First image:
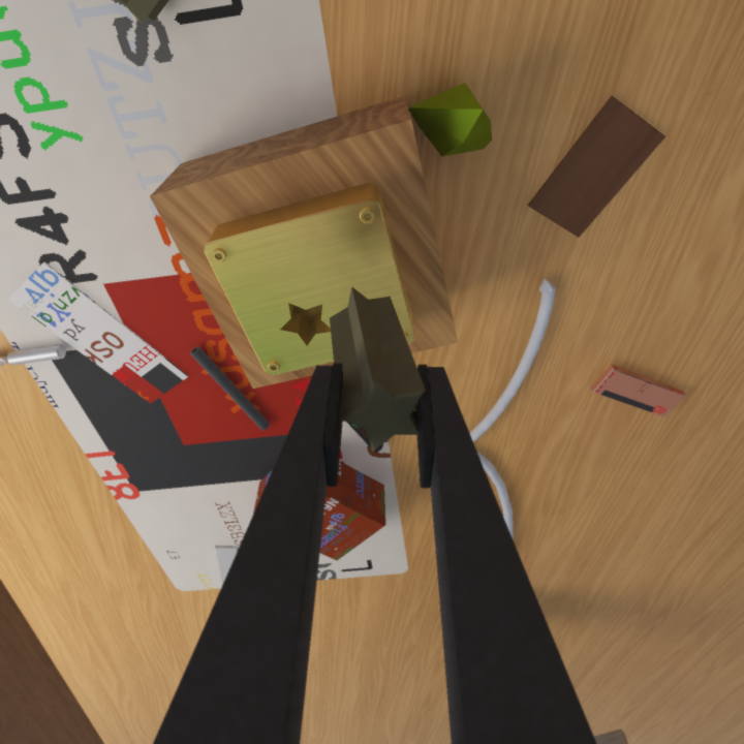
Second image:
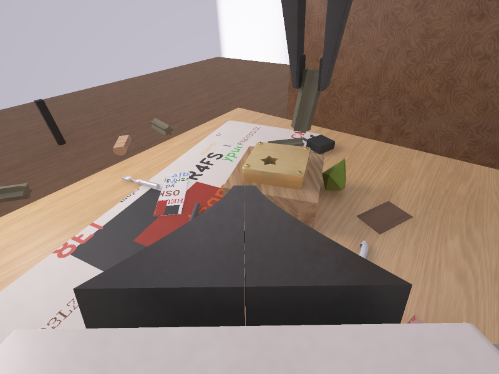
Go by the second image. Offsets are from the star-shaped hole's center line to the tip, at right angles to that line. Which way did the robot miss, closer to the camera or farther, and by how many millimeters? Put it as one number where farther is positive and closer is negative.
+12 mm
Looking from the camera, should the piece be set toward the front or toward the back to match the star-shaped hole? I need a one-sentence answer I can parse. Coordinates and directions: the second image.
It should be set toward the front.
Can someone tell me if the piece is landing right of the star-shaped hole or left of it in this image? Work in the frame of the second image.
It's landing right of it.
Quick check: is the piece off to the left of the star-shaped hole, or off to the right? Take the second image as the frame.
It's off to the right.
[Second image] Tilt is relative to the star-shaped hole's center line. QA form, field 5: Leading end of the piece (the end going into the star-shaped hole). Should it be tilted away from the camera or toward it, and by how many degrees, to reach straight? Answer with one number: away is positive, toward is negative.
5°
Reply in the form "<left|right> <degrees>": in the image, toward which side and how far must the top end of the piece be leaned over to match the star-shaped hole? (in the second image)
left 8
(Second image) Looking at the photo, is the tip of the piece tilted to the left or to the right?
To the left.
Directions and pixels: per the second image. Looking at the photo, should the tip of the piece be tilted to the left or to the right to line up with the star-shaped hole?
To the right.
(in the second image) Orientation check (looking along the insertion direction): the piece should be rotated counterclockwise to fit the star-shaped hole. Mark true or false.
True
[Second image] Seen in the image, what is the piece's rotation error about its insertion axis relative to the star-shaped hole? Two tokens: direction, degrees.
clockwise 15
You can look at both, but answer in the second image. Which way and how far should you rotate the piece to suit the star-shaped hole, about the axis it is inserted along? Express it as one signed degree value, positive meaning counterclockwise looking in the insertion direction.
+15°
